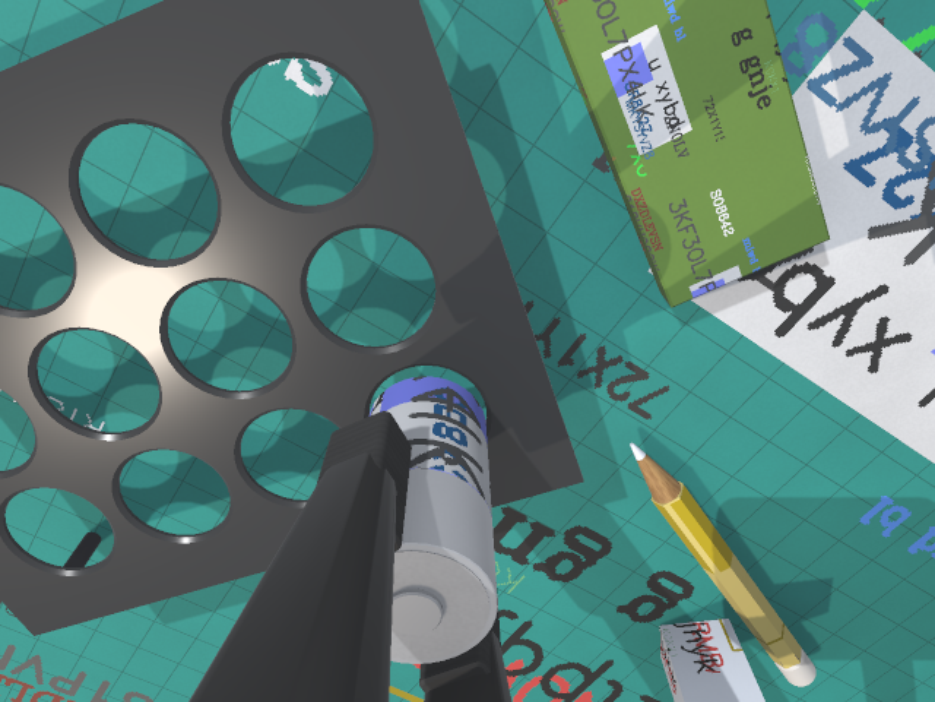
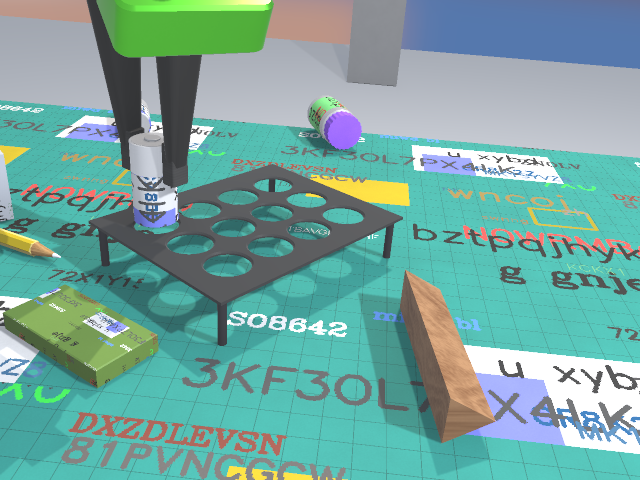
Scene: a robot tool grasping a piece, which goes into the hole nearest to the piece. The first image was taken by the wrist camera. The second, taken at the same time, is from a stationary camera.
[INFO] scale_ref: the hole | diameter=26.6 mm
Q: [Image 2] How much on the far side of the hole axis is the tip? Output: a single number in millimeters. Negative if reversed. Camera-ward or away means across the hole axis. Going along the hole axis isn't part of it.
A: -0.2
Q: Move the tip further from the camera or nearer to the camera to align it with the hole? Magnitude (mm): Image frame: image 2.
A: further, 0.2 mm
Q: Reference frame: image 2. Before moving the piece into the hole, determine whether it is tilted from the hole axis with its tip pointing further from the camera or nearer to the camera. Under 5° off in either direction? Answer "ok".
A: ok
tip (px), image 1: (427,426)
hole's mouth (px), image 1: (427,419)
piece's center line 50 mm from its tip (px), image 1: (413,608)
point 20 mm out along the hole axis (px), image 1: (423,475)
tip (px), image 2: (156,218)
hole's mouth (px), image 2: (156,223)
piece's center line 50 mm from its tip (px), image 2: (152,139)
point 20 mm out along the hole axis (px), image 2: (155,193)
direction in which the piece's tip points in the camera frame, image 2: [-0.06, 0.89, 0.46]
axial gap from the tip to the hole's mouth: 3.3 mm
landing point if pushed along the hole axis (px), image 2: (156,223)
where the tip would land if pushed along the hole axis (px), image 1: (427,418)
